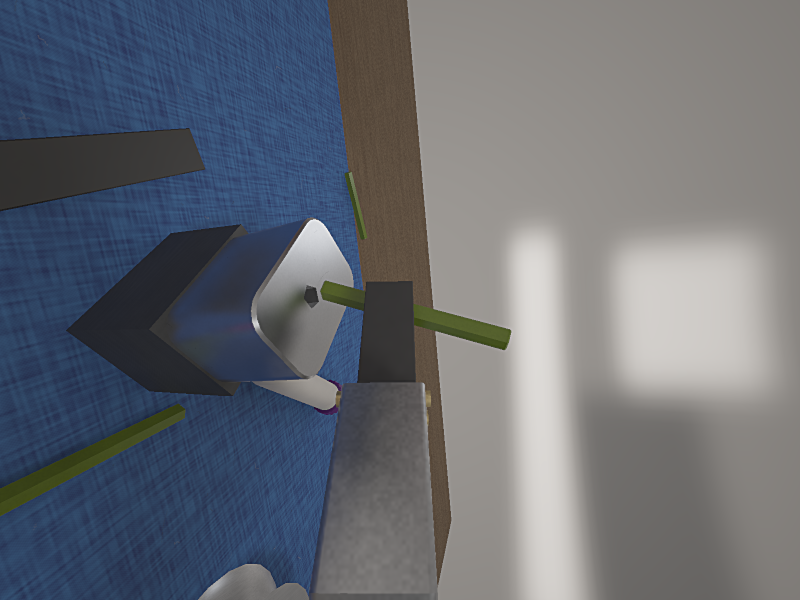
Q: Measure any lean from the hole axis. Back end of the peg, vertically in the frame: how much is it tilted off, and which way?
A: 22°, down
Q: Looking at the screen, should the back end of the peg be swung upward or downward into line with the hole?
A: upward
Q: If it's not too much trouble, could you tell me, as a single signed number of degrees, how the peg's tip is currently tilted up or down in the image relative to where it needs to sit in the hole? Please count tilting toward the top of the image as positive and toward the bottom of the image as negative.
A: +22°
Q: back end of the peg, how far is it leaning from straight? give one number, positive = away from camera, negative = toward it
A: +8°
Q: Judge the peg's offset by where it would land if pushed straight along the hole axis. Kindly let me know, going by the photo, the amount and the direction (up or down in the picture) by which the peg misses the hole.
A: Up, 2.3 mm
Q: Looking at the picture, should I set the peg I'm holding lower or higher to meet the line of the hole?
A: lower
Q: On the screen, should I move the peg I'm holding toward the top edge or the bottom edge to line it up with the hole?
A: bottom
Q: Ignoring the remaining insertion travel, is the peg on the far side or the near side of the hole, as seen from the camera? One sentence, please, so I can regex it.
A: It is on the far side.
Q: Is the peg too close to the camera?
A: No.
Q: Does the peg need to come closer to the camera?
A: Yes.
